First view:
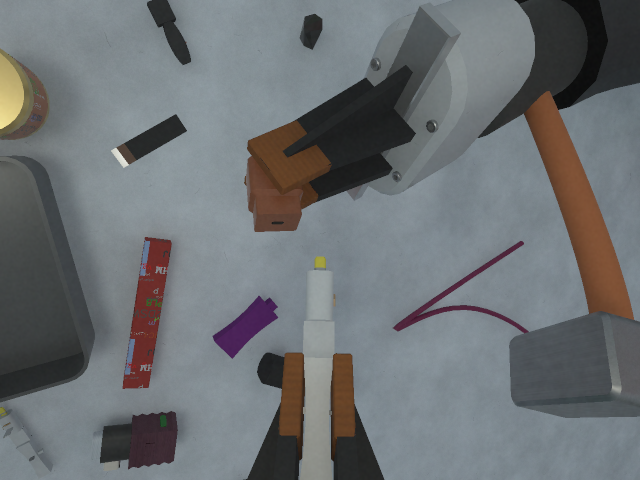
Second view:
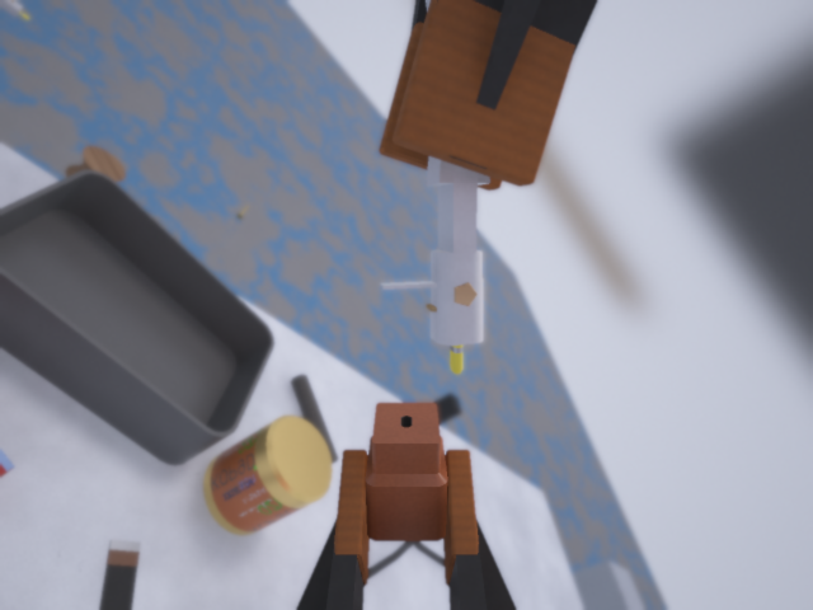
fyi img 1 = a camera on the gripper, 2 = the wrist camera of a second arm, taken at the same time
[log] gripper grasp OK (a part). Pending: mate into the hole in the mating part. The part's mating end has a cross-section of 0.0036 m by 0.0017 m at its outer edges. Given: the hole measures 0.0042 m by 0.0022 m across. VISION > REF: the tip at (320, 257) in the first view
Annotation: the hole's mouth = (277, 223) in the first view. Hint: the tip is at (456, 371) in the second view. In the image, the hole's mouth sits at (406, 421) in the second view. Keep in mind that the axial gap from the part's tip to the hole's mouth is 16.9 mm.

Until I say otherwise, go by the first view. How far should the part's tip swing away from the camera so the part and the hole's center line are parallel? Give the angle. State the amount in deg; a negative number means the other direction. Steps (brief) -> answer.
If it were straight, the part would be seen about 69° from end-on
It's seen about 68° from end-on
Its back end leans 69 - 68 = 1° towards the camera, so its tip points away from the camera
So: -1

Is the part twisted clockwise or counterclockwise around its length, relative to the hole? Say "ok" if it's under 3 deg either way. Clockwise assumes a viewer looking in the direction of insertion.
counterclockwise

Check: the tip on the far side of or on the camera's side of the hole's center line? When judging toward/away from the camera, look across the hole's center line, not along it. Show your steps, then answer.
The first view: tip at (320, 257), hole at (277, 223)
The second view: tip at (456, 371), hole at (406, 421)
Let g be the gap along the axis, d the offset away from the first view's camera, and s the offset to the right in the first view
s ≈ 12.5 mm
In the first view it looks 12.2 mm out along the axis: 0.9 g + 0.45 d - 0.02 s = 12.2
In the second view it looks 8.5 mm across the axis (right is positive): -0.98 d + 0.22 s = 8.5
Solving: g = 16.8 mm, d = -5.9 mm
So: camera's side

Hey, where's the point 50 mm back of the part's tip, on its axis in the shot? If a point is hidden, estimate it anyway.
(317, 433)

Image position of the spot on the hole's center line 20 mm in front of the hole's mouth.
(283, 277)

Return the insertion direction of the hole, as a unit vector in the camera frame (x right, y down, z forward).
[-0.14, -0.91, 0.39]

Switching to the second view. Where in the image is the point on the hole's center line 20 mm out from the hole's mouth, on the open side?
(406, 330)

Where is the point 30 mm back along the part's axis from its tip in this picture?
(456, 193)

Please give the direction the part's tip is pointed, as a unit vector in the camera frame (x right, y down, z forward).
[0.01, 0.98, 0.18]

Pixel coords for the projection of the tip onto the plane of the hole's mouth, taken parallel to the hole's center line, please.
(453, 454)

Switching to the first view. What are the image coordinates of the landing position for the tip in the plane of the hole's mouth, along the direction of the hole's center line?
(313, 210)
